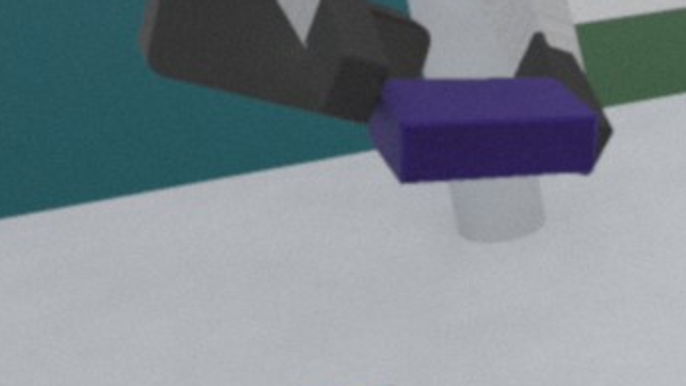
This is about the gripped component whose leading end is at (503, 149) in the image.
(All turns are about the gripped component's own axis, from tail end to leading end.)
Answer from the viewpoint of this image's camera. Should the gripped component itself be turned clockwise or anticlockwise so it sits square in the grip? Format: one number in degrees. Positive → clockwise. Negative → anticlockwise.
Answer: 17

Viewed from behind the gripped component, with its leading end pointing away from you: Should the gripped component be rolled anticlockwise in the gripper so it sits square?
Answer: yes

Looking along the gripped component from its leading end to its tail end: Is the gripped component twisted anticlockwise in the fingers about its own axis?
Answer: yes

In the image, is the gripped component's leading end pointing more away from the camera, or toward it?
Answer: toward
